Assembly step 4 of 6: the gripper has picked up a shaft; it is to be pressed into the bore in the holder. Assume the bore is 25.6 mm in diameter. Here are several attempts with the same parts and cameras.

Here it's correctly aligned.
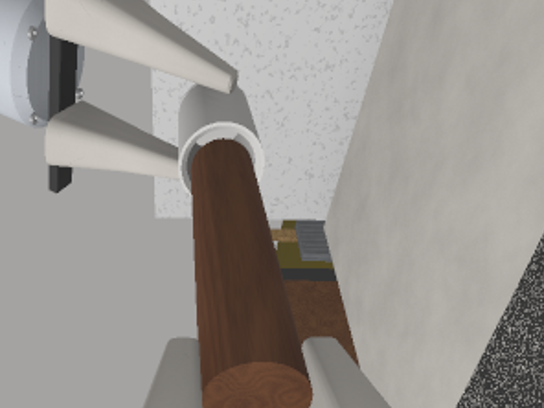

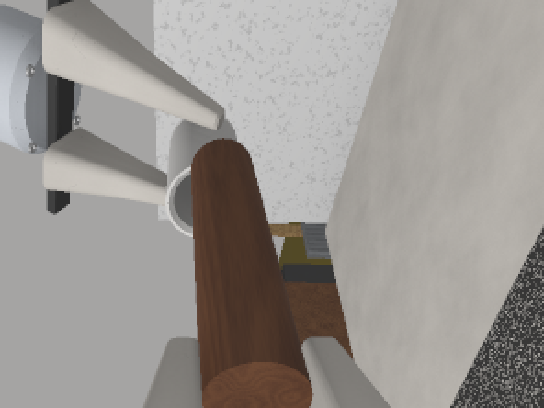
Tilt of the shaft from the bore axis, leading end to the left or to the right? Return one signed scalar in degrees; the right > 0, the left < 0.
-1

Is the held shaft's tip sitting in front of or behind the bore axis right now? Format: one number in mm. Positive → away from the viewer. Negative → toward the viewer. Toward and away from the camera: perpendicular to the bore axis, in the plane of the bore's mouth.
-13.7
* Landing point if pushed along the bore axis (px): [221, 167]

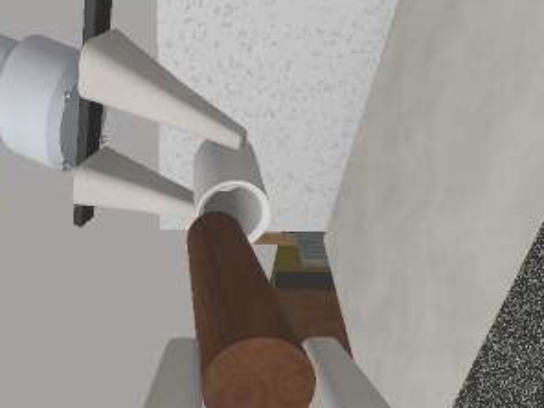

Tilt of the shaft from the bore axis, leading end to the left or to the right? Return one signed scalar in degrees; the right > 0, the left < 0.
-3
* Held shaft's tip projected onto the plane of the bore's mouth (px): [212, 217]

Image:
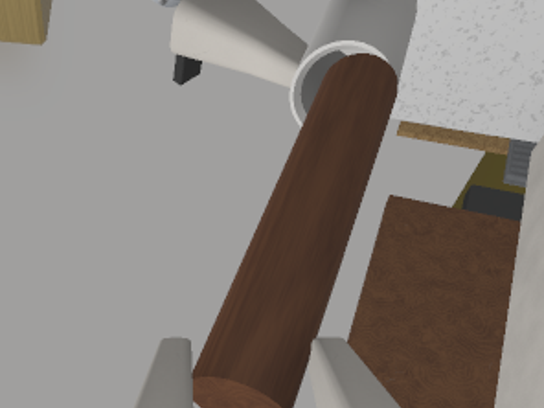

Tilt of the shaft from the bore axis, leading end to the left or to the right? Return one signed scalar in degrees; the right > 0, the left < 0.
2

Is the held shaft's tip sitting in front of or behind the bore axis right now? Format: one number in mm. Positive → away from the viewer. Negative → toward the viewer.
-3.3
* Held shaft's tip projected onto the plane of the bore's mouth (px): [358, 88]

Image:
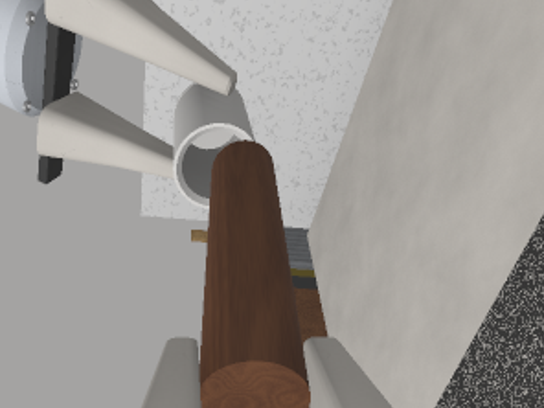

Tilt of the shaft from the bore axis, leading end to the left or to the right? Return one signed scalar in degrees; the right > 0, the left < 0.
4

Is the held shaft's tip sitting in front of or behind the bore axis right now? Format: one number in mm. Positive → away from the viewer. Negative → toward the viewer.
3.1
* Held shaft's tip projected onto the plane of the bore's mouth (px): [242, 170]
